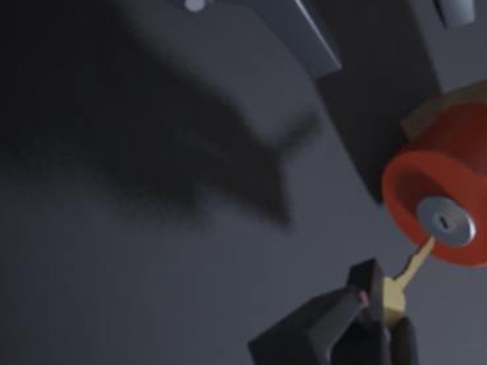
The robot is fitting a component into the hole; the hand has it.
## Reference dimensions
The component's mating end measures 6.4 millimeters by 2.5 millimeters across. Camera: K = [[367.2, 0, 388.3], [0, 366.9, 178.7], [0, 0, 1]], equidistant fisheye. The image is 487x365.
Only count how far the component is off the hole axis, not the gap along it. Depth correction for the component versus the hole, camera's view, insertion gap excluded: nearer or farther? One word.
nearer

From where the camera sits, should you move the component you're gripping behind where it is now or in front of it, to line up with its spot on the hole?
In front

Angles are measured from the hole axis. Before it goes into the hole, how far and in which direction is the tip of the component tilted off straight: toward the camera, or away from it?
4° toward the camera

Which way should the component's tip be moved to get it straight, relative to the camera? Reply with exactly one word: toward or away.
away

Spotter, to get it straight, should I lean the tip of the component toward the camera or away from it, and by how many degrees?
Away from the camera, 4°

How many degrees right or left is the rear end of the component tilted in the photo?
2° right.

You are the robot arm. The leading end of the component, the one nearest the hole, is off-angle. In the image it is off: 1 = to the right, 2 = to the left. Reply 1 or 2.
2

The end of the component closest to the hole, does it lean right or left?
It leans left.
